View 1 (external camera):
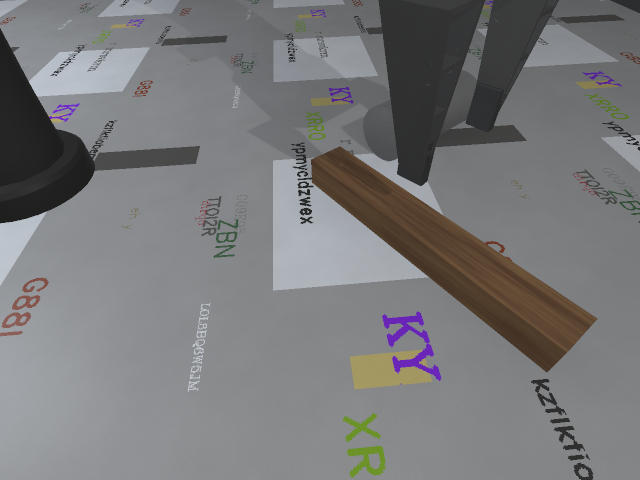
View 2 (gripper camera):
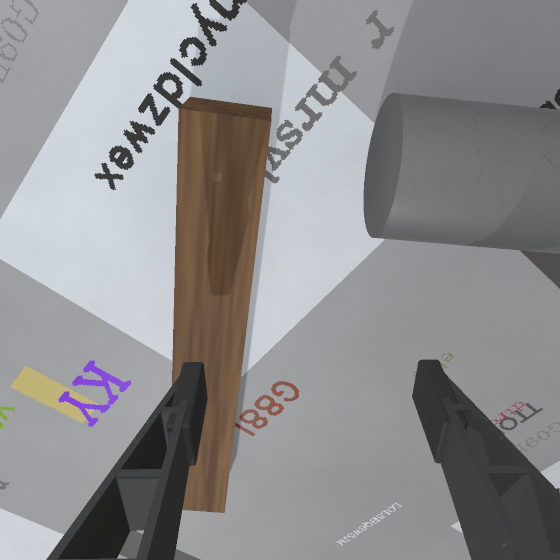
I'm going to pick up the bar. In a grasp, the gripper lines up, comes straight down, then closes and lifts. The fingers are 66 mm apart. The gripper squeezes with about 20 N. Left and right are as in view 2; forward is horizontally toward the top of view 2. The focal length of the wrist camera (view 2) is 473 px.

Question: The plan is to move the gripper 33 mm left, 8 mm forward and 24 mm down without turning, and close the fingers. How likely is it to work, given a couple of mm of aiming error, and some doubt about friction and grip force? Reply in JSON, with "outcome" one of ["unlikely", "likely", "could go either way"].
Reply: {"outcome": "could go either way"}
